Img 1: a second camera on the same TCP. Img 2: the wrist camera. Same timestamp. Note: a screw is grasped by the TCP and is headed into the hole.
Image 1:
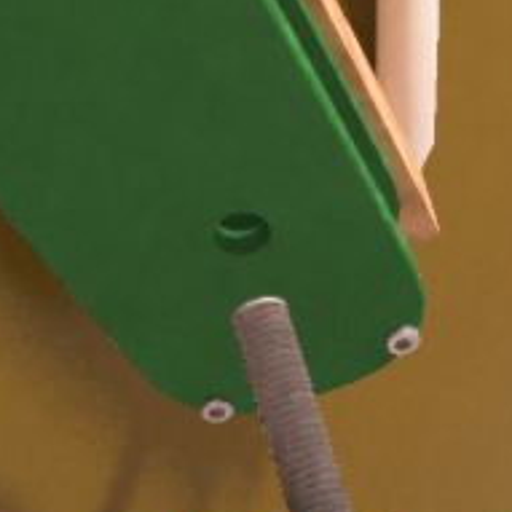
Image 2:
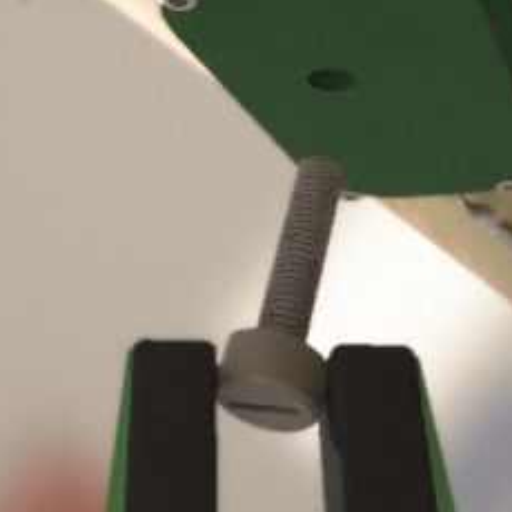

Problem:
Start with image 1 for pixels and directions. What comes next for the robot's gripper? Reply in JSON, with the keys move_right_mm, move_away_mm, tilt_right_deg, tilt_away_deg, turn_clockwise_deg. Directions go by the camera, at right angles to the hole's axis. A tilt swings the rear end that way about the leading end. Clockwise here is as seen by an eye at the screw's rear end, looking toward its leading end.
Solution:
{"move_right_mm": -0.8, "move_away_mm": 0.4, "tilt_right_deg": -10, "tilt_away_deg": -17, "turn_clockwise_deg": 0}
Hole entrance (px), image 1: (242, 234)
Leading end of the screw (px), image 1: (258, 311)
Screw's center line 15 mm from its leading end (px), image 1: (299, 444)
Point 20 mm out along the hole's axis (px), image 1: (256, 370)
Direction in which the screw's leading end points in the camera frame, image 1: [-0.26, -0.81, 0.53]
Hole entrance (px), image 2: (331, 80)
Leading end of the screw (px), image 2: (321, 170)
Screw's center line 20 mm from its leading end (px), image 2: (288, 308)
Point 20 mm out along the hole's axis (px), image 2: (326, 226)
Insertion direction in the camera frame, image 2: [0.10, -0.88, 0.46]
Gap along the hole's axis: 0.013 m
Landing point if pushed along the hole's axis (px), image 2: (324, 81)
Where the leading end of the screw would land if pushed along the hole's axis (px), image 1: (249, 230)
